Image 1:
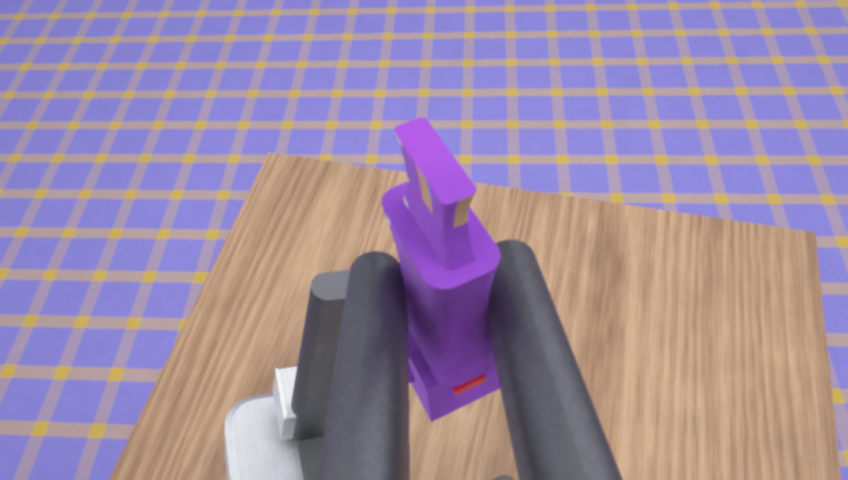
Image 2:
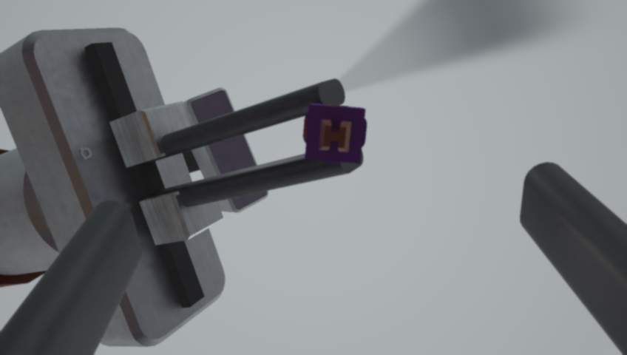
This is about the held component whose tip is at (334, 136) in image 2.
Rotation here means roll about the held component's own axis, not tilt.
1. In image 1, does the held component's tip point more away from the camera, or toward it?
away
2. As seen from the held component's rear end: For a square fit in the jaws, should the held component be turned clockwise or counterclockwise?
clockwise
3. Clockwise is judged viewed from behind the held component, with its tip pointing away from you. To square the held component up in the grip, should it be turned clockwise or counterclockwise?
clockwise
